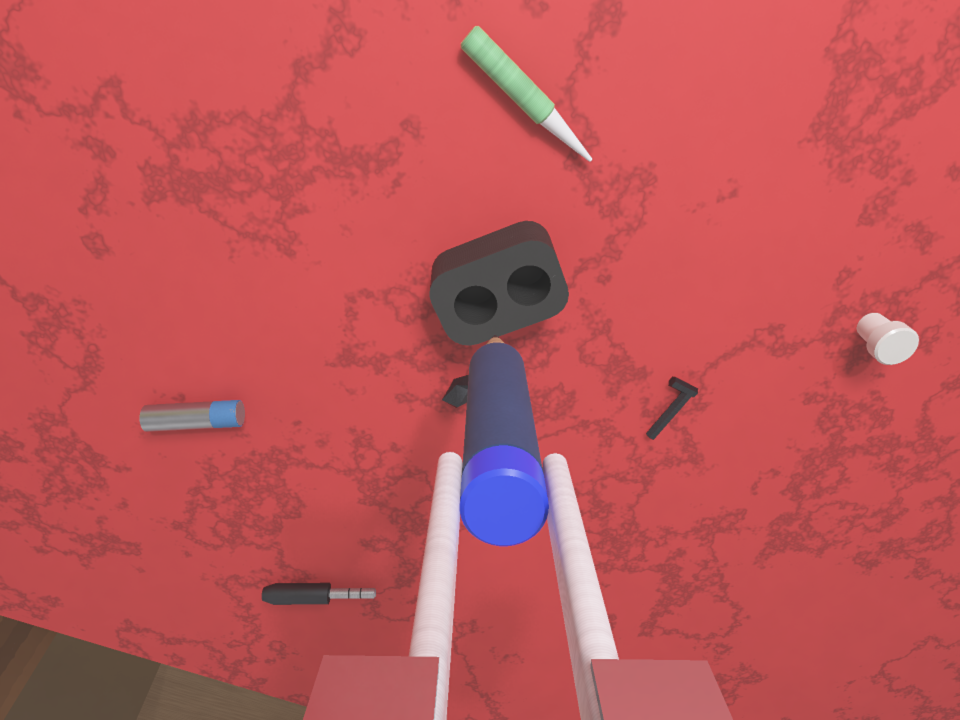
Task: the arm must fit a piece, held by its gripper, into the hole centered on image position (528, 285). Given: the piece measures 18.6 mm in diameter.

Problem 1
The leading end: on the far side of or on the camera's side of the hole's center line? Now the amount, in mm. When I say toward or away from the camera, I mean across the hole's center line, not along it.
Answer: far side, 0.5 mm
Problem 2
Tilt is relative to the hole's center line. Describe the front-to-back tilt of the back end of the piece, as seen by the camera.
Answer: Leaning toward the camera
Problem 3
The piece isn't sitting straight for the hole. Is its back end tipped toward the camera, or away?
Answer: Toward
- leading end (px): [495, 337]
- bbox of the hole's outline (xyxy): [506, 265, 550, 305]
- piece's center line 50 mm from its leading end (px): [497, 382]
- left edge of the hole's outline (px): [507, 289]
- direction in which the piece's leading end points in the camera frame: [0.01, -0.32, 0.95]
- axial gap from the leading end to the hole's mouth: 40.6 mm
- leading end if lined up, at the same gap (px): [538, 329]
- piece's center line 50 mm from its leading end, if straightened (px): [502, 411]
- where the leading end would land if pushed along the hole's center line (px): [490, 293]
